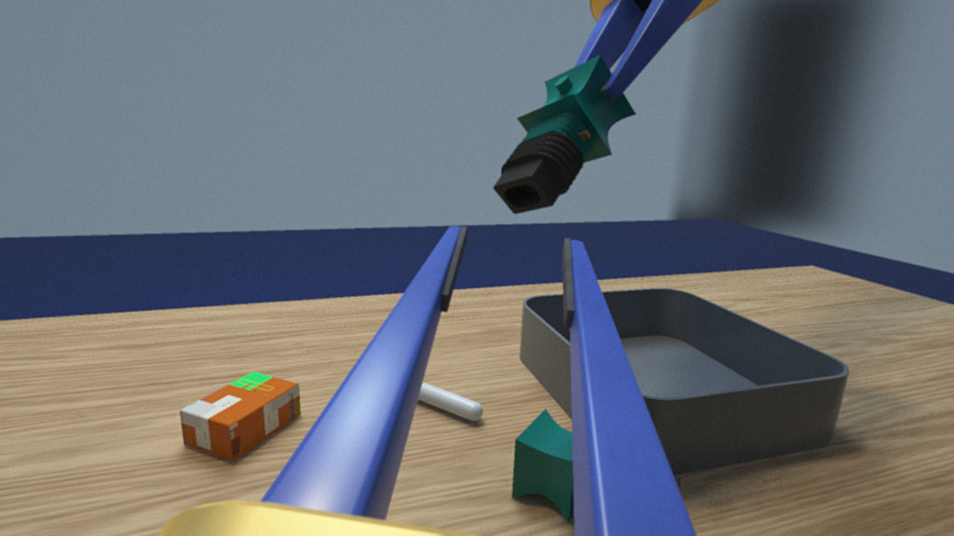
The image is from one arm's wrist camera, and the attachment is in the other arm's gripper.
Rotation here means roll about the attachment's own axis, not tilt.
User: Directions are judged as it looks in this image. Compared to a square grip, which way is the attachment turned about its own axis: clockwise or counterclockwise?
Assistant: Clockwise
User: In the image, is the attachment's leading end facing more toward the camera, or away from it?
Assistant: Toward
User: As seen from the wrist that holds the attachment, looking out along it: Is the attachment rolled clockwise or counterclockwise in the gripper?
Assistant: Counterclockwise
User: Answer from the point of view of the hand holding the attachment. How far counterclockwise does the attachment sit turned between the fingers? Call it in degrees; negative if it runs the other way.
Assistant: 7.8
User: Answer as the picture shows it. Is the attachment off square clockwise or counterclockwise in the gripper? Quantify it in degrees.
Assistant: 7.8° clockwise
